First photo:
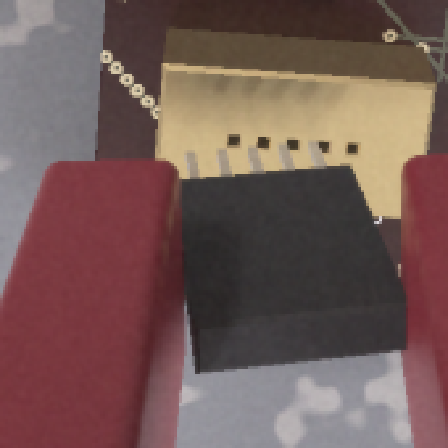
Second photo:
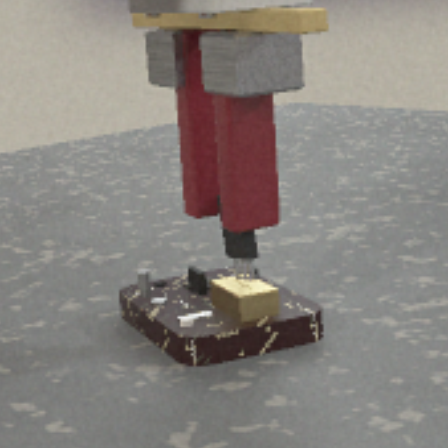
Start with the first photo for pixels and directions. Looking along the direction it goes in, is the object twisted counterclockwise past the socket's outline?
Yes.
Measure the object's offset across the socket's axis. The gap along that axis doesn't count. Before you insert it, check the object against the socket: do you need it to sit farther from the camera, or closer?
Farther
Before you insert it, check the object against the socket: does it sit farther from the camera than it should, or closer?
Closer
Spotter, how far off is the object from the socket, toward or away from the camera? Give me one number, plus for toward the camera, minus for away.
+1 mm
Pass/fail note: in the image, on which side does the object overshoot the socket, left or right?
Left
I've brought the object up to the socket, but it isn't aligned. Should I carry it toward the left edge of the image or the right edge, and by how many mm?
The right edge, 3 mm
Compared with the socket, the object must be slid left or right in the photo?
Right
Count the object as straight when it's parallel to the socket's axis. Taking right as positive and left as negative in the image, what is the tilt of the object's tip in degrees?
-6°
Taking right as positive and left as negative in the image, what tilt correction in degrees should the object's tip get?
6°
